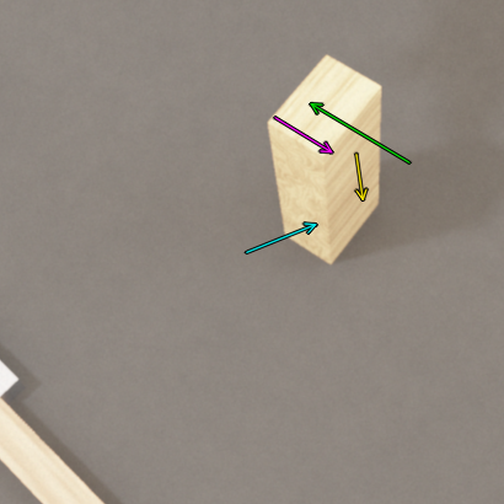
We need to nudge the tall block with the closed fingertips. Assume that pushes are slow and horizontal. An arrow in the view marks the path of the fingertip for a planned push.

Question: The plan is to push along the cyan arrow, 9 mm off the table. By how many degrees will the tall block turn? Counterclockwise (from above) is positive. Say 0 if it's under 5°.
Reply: 0
